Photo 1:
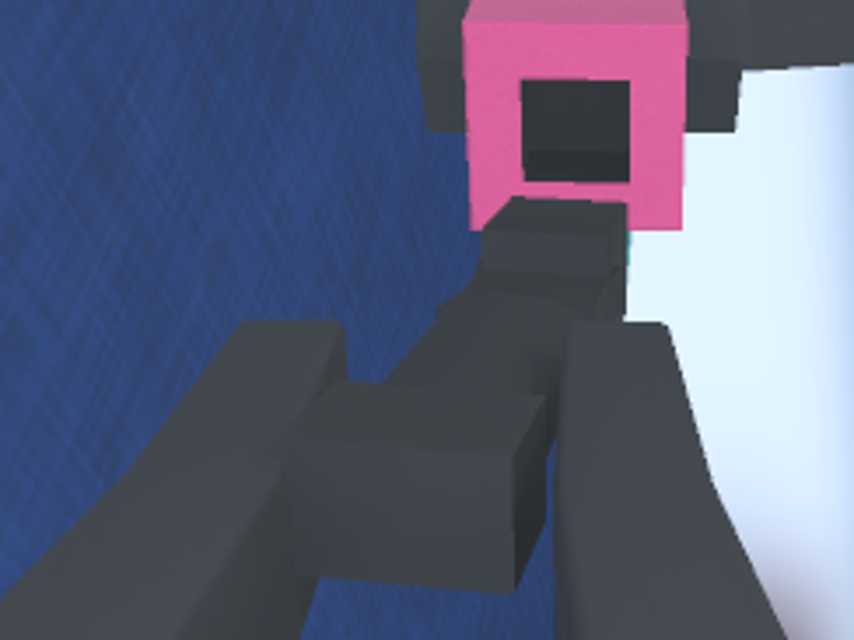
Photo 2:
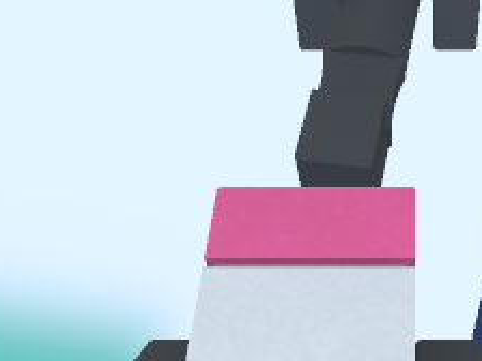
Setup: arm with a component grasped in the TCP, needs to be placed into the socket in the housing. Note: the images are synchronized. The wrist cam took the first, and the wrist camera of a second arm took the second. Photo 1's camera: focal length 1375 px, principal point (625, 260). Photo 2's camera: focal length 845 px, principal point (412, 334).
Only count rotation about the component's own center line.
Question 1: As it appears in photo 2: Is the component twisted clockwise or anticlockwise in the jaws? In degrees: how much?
Anticlockwise, 0.6°
